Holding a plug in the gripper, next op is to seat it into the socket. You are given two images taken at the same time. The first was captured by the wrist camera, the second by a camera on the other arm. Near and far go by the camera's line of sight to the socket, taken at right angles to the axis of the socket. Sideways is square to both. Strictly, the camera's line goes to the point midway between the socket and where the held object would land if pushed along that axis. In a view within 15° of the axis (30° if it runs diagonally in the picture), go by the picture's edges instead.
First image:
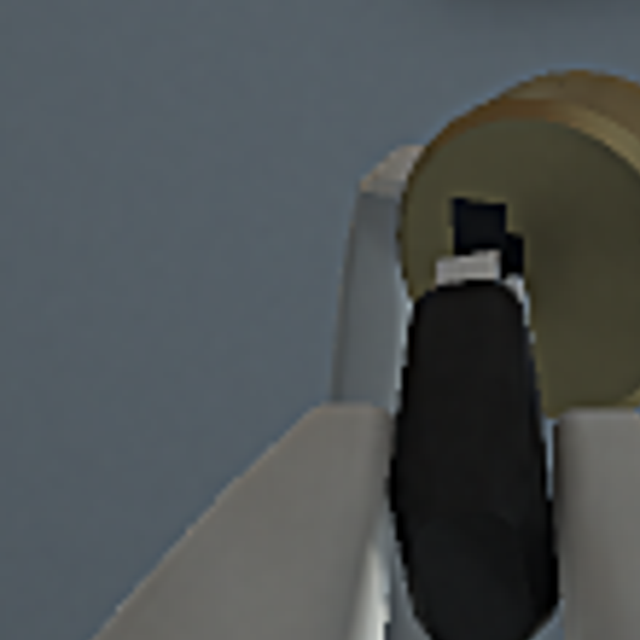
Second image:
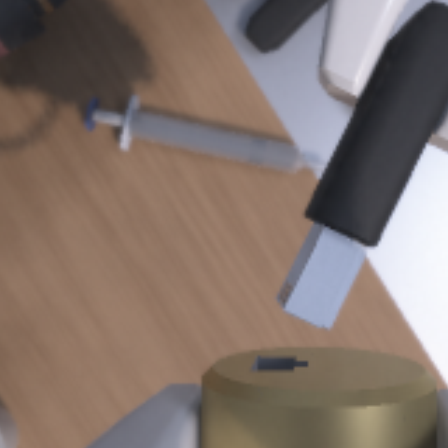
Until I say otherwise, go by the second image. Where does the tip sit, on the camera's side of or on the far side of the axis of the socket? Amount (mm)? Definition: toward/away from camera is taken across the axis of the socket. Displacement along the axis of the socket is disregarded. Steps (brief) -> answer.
The second image: tip at x=297, y=313, socket at x=274, y=363
The first image: tip at x=476, y=304, socket at x=479, y=250
Let g be the gap along the axis, d the offset away from the second image's camera, and s the offset to the right in the second image
s ≈ 3.7 mm
In the second image it looks 8.0 mm out along the axis: 0.98 g + 0.2 d = 8.0
In the first image it looks 4.5 mm across the axis (down is positive): -0.78 d + 0.62 s = 4.5
Solving: g = 8.7 mm, d = -2.8 mm
So: 2.8 mm to the camera's side

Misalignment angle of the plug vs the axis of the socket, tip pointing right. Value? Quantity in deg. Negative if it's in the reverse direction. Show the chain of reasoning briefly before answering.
Tip at x=297, y=313
50 mm back along its center line: x=429, y=42
If it were straight, that would be at x=300, y=11
The difference has a component of 130.2 px right
At about 6.03 px/mm, that's 130.2 / 6.03 = 21.6 mm
Its back end leans asin(21.6 / 50) = 26° that way, so its tip points left
So: -26

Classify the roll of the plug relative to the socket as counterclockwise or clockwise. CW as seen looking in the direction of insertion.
Counterclockwise
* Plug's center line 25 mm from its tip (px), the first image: x=475, y=404
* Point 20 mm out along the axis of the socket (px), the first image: x=396, y=312
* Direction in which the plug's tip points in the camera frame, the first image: [0.04, -0.19, 0.98]
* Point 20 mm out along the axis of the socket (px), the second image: x=275, y=244
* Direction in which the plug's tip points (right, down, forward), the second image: [-0.44, 0.90, -0.02]
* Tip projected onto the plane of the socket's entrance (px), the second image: x=296, y=367
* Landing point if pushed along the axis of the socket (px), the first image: x=509, y=277

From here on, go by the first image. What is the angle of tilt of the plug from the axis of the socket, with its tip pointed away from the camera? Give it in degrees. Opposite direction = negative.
20

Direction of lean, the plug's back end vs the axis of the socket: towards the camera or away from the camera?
Towards
